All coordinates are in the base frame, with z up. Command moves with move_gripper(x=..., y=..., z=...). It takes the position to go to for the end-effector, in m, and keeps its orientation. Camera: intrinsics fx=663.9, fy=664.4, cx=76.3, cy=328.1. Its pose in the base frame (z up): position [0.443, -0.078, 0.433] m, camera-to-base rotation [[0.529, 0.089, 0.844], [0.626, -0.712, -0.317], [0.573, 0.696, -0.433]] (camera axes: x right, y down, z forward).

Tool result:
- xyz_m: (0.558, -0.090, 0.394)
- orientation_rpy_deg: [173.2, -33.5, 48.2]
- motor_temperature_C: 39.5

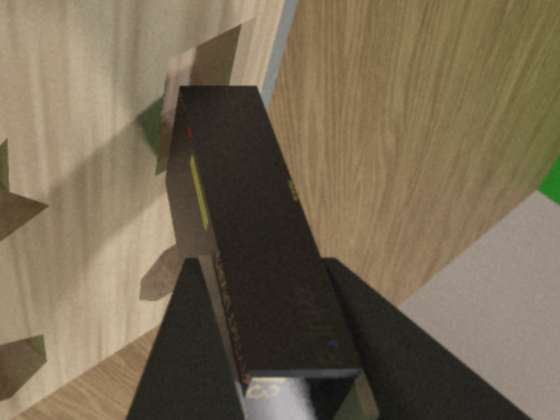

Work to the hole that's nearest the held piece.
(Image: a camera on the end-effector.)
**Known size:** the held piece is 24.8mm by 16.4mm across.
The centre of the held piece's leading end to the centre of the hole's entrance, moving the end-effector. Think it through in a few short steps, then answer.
Now at (0.558, -0.090, 0.394)
Move by (0.000, 0.005, -0.006)
x: 0.558 + 0.000 = 0.558
y: -0.090 + 0.005 = -0.085
z: 0.394 - 0.006 = 0.388
Final answer: move_gripper(x=0.558, y=-0.085, z=0.388)
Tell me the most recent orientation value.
[173.2, -33.5, 48.2]
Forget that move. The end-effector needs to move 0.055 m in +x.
move_gripper(x=0.613, y=-0.090, z=0.394)
